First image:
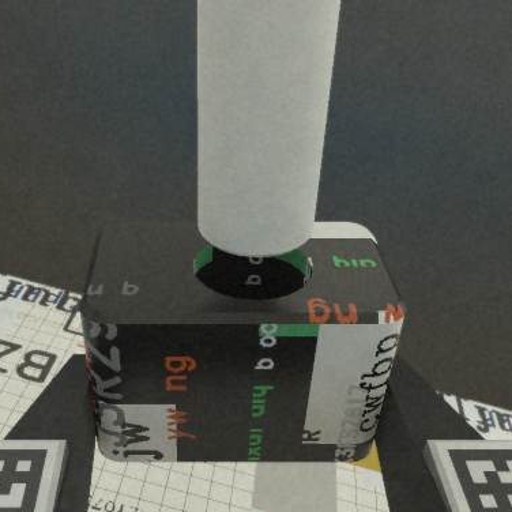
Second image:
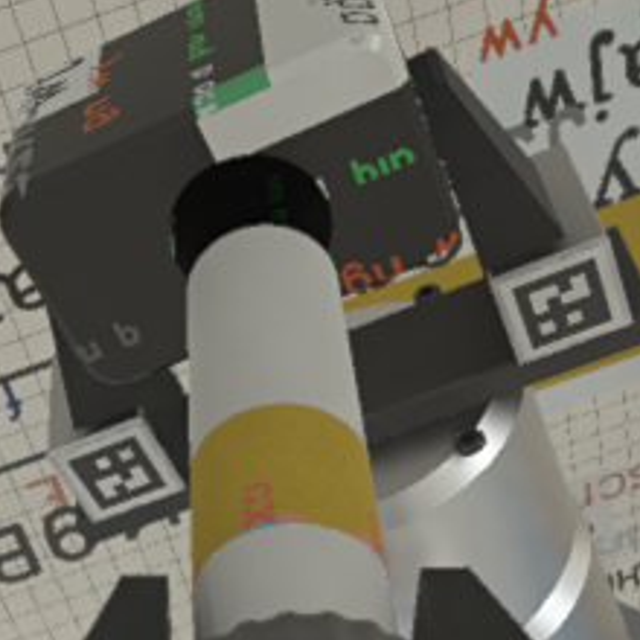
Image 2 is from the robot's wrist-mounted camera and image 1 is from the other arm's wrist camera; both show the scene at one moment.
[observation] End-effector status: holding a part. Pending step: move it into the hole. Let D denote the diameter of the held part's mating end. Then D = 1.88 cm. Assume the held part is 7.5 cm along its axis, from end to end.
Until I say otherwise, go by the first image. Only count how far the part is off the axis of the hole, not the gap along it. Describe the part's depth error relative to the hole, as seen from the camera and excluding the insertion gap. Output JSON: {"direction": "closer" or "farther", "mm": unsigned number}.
{"direction": "closer", "mm": 3.4}
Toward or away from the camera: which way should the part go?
Away from the camera
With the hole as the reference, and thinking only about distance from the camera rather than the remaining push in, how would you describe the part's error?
Closer to the camera than the target
